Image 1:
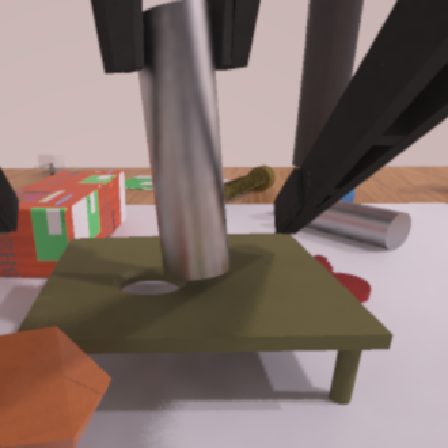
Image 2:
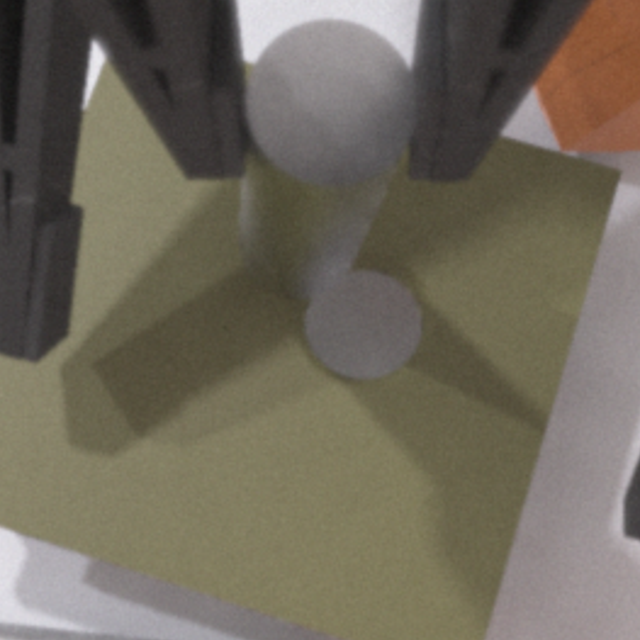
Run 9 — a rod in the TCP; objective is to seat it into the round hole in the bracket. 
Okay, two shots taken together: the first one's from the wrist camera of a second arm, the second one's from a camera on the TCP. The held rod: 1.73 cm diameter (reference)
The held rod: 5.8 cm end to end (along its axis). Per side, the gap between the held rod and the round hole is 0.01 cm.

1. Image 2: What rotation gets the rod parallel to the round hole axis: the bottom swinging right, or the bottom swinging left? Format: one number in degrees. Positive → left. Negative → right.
-5
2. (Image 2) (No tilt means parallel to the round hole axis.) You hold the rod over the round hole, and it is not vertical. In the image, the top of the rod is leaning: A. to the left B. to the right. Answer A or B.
B
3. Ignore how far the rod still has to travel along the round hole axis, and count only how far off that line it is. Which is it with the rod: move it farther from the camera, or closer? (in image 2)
Move it closer to the camera, 10.0 mm.
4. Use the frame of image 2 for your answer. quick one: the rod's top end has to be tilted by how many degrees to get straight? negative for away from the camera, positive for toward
-8°
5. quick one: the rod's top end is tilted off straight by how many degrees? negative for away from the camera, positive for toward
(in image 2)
+8°
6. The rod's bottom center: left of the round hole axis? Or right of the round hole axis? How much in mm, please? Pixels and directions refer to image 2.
left, 10.0 mm
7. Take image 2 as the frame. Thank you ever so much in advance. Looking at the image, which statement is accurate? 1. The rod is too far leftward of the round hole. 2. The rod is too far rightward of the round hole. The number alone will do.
1
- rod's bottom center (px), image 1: (196, 270)
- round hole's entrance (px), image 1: (150, 280)
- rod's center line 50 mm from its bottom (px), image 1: (174, 54)
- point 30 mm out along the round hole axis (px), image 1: (147, 169)
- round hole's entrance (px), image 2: (364, 318)
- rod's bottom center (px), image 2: (297, 240)
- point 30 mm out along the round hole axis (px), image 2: (372, 243)
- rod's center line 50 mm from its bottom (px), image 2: (325, 127)
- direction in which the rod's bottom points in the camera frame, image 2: [-0.06, 0.08, 1.00]
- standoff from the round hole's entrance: 5.0 mm
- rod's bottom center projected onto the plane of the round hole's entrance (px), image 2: (298, 253)
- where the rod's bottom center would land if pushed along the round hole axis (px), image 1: (196, 288)
